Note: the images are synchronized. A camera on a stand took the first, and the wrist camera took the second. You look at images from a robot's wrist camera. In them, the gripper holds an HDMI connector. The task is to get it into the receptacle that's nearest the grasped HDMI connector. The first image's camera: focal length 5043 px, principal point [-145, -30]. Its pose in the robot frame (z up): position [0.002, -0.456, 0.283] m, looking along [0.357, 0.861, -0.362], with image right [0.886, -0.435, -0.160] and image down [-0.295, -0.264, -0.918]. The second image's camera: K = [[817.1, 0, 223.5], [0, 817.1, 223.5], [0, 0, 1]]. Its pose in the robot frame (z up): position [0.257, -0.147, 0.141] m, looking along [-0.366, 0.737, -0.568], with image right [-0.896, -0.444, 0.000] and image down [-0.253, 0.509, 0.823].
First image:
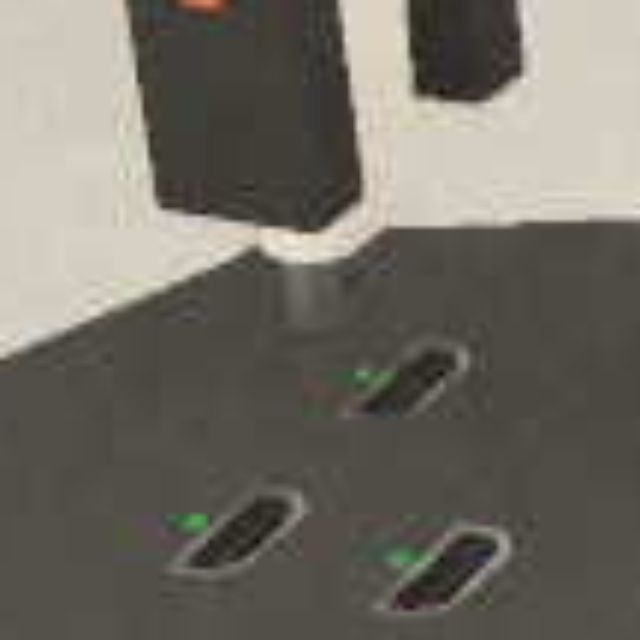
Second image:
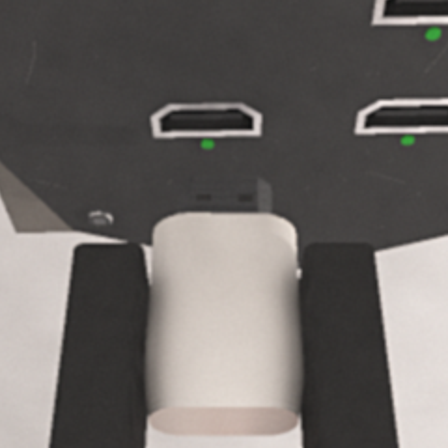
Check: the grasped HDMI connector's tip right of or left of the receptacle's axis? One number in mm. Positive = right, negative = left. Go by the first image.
-5.1
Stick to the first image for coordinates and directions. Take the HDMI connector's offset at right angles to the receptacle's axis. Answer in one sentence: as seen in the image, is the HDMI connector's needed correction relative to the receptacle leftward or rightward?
Its needed correction is rightward.
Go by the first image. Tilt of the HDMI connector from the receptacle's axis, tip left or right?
Left
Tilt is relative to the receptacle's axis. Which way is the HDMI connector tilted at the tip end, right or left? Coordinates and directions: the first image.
Left
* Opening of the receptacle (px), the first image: [411, 383]
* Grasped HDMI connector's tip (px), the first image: [349, 303]
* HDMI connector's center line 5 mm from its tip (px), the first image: [344, 257]
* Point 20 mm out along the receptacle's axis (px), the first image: [387, 199]
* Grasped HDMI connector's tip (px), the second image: [224, 185]
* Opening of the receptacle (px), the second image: [206, 120]
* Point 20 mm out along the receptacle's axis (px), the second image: [204, 226]
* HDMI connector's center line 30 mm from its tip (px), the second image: [223, 361]
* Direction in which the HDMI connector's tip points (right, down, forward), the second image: [0.00, -0.79, 0.61]
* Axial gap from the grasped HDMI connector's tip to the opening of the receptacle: 9.4 mm
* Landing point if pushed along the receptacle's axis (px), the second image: [224, 138]
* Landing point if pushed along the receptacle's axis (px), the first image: [360, 389]
